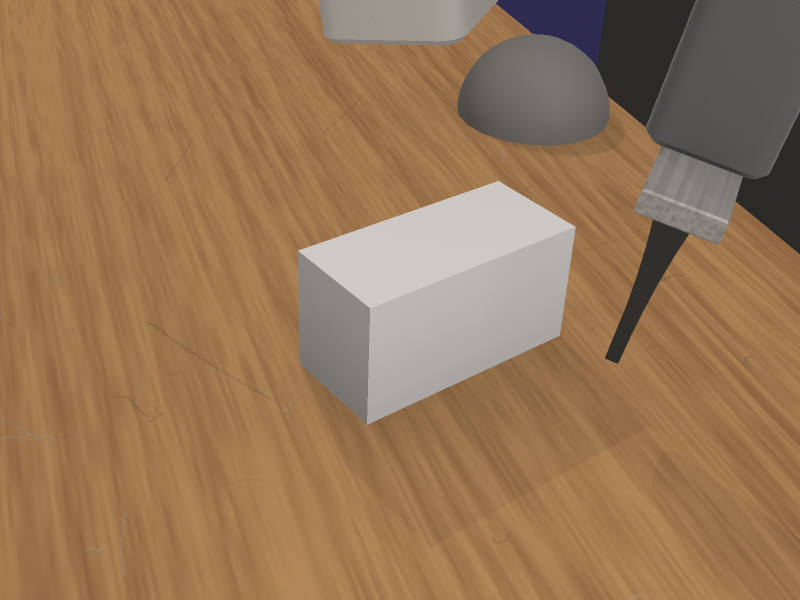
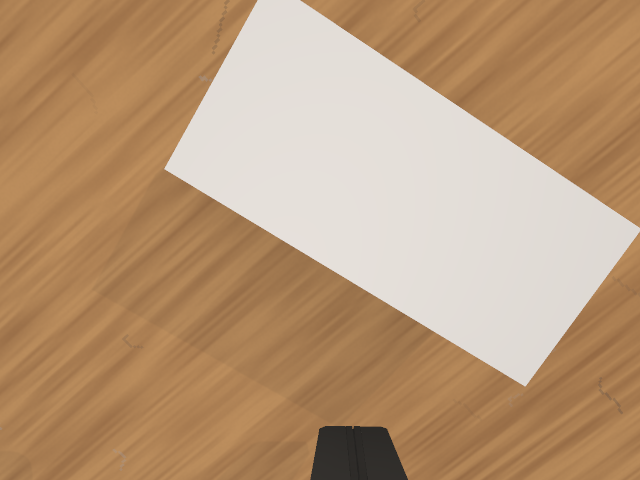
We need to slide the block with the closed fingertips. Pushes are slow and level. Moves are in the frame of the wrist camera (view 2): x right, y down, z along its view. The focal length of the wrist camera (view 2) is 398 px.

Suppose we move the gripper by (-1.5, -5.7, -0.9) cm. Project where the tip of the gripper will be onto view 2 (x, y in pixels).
(290, 195)

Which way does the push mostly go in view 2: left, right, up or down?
up

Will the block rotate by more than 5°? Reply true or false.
true
